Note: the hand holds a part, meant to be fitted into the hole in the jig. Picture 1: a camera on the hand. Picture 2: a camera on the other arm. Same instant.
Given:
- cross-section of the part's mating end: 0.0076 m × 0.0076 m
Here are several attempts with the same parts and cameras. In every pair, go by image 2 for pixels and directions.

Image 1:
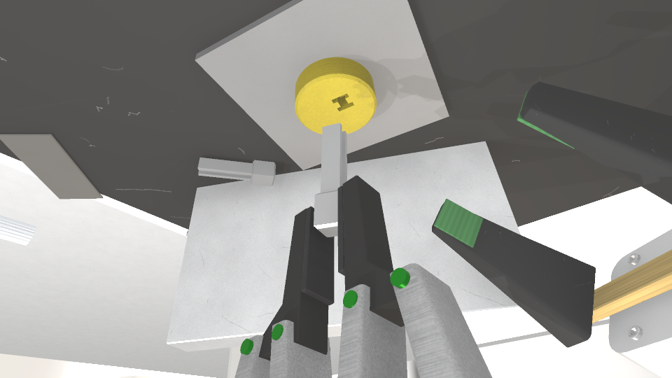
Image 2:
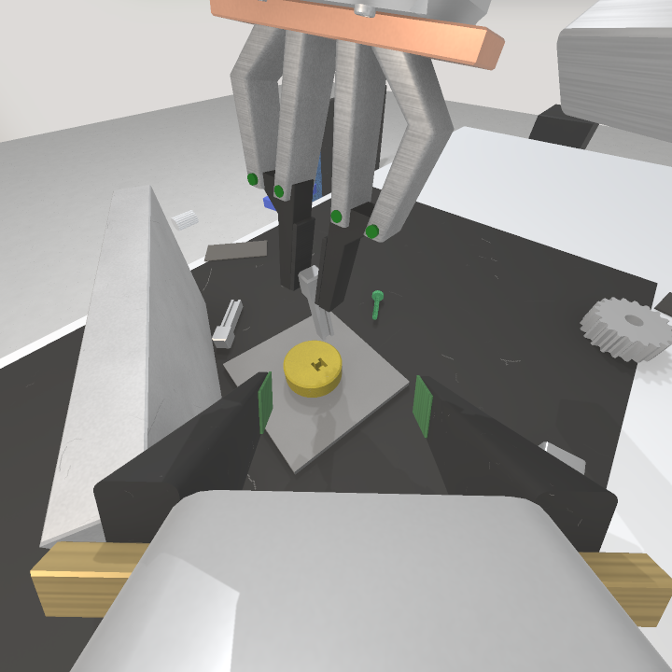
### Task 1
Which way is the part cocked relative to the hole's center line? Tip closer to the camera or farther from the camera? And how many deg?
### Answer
Closer, 3°
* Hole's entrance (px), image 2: (319, 364)

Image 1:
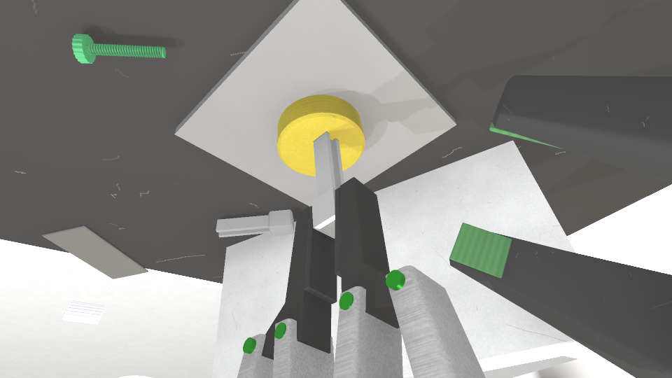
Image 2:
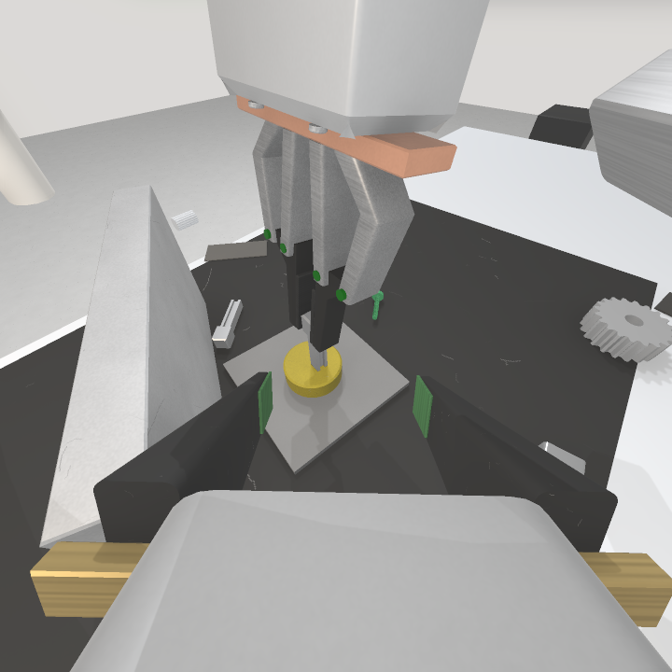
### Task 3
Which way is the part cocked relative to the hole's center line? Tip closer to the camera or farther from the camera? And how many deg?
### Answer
0°
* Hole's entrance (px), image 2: (319, 364)

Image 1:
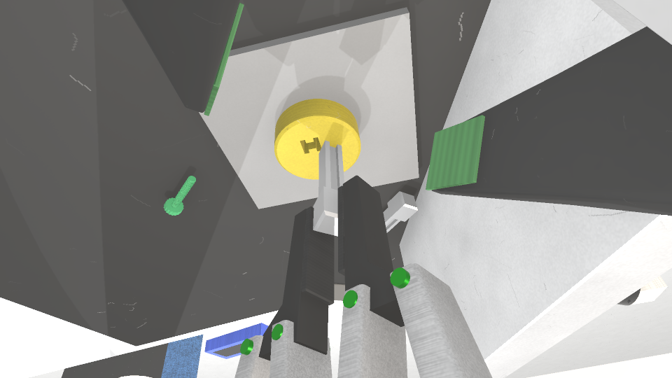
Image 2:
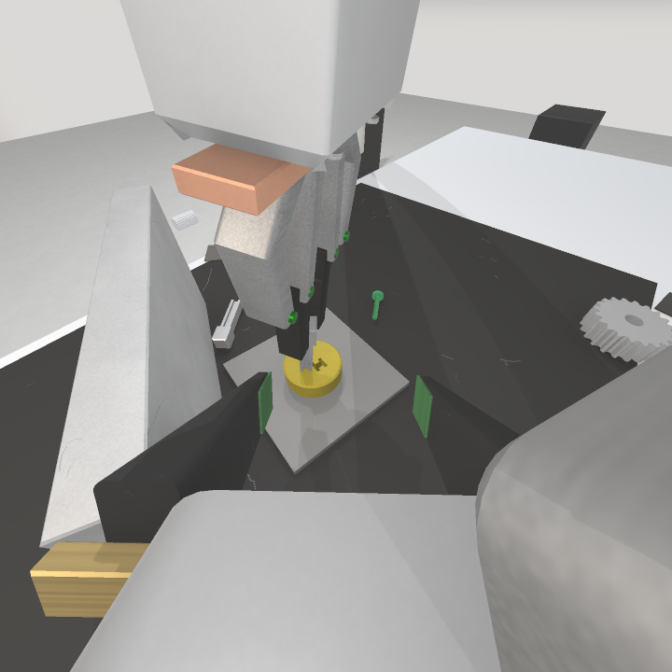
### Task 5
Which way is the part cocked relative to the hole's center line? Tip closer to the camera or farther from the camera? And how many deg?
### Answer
Farther, 6°
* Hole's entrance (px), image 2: (319, 364)

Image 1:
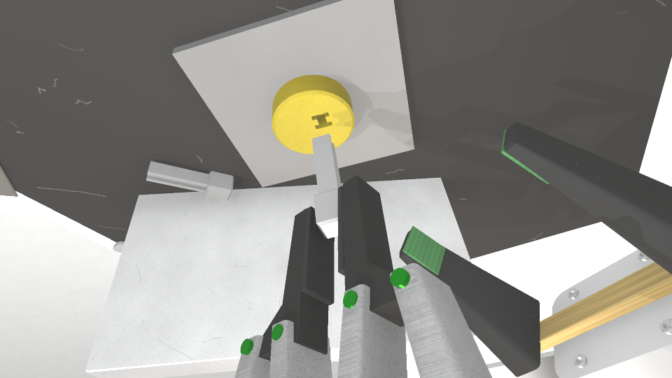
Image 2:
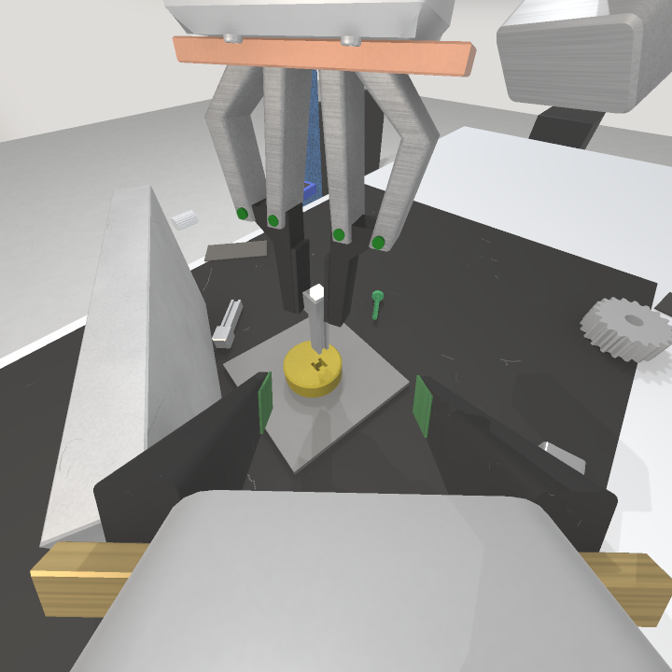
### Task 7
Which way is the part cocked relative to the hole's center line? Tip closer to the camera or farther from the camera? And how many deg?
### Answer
Farther, 1°
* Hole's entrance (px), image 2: (319, 364)
